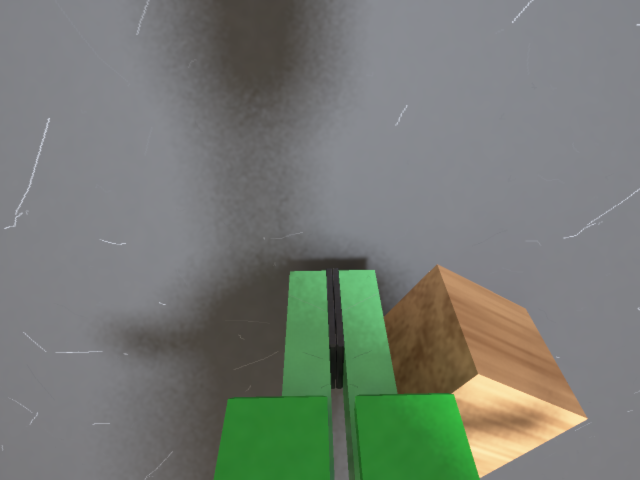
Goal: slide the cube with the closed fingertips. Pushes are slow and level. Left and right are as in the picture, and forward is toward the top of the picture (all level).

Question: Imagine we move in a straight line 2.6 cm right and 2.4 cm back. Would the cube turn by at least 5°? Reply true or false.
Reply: true
